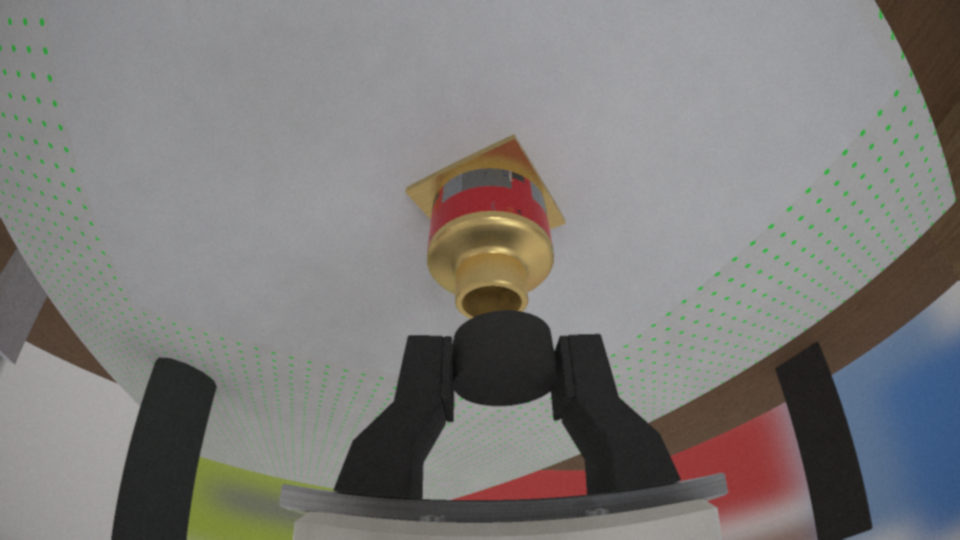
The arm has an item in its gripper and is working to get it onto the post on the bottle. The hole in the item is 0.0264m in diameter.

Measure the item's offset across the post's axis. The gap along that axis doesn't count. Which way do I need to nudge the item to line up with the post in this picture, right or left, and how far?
Left, 3.0 mm
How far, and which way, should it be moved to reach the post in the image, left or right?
3.0 mm left
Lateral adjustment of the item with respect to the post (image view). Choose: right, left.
Left
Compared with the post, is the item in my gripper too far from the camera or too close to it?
It's too close to the camera.
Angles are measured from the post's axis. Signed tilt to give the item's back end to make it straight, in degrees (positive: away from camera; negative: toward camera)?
+4°
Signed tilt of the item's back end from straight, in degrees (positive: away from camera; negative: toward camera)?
-4°
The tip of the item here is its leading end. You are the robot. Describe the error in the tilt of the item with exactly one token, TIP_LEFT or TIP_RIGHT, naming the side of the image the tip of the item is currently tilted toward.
TIP_LEFT
